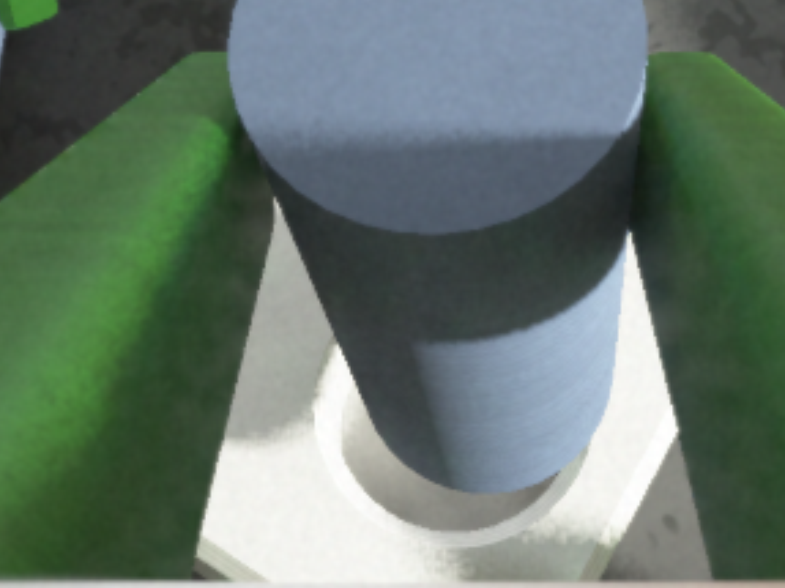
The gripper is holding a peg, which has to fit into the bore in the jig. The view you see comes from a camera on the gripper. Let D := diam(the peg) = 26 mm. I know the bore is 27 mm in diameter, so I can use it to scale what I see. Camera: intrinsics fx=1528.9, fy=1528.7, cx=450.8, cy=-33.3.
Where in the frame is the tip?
[485, 362]

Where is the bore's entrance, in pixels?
[454, 399]

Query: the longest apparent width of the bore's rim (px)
248

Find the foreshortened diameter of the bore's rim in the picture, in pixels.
245

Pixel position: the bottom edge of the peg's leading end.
[487, 493]

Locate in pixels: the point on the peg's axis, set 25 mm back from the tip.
[473, 281]

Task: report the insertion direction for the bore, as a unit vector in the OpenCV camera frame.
[0.00, 0.50, 0.86]

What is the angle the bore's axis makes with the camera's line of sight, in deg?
15

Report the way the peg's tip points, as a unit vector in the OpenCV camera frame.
[0.06, 0.51, 0.86]

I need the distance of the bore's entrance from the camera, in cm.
17.4 cm

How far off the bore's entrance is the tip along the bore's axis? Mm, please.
Can't tell exactly when looking along the axis: probably 0 to 18 mm. A side view would settle it.

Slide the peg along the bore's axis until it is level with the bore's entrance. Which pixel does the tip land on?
[483, 395]

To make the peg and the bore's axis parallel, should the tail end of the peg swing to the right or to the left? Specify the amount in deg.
4° right

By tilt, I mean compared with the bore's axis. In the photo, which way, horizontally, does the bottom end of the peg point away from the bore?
Right

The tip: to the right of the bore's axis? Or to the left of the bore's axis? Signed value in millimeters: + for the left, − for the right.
-3.2

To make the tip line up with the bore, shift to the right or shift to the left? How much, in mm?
3.2 mm left

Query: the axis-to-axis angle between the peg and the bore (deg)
4
